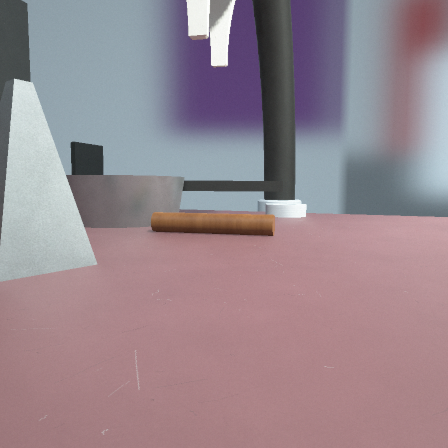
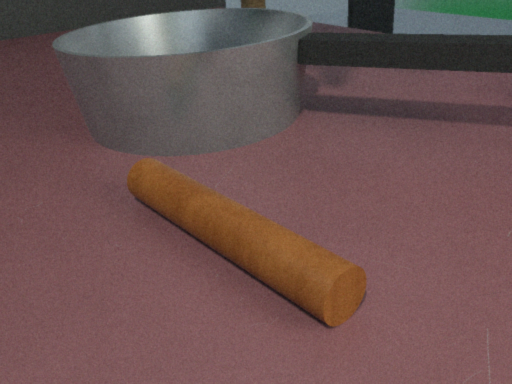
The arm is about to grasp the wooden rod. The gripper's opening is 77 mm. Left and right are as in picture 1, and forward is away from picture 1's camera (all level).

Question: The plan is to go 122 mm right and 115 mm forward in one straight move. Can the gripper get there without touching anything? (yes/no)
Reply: yes
